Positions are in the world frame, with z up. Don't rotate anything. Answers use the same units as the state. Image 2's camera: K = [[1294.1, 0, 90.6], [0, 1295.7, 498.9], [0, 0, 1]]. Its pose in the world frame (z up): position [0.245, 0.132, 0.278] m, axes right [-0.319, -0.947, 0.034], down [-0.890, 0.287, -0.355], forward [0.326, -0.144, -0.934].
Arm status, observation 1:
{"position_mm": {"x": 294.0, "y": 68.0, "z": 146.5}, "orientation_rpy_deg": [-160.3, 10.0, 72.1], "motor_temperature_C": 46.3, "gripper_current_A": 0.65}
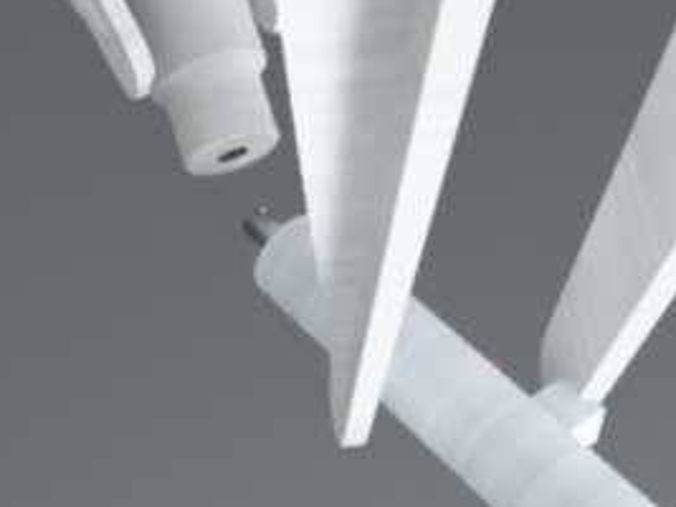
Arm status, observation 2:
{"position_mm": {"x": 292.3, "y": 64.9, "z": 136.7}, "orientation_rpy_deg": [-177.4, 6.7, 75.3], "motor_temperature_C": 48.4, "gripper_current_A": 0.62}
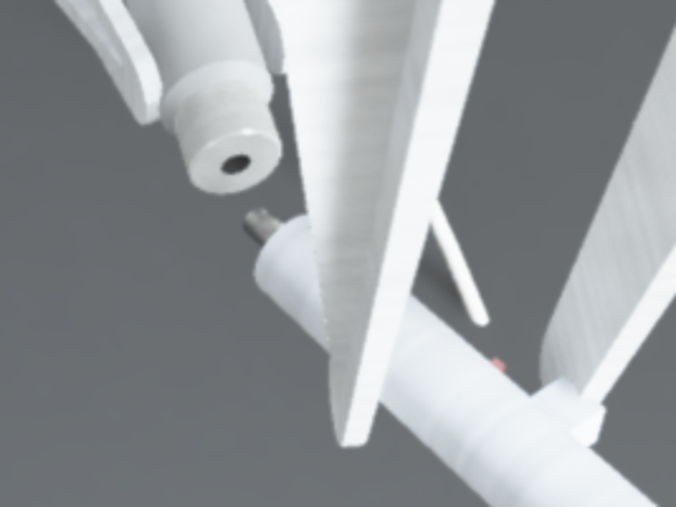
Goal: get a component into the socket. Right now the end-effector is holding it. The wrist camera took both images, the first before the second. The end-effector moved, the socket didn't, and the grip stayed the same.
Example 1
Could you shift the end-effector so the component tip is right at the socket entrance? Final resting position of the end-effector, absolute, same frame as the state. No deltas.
{"x": 301.6, "y": 63.8, "z": 136.0}
